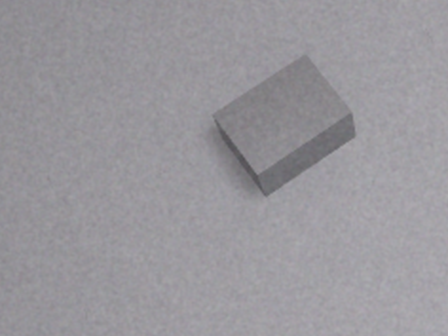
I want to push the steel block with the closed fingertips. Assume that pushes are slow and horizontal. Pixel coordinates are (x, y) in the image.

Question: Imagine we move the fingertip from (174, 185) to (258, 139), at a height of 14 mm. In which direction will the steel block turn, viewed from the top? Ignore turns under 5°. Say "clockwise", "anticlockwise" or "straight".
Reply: straight

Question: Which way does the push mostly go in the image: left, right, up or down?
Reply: right
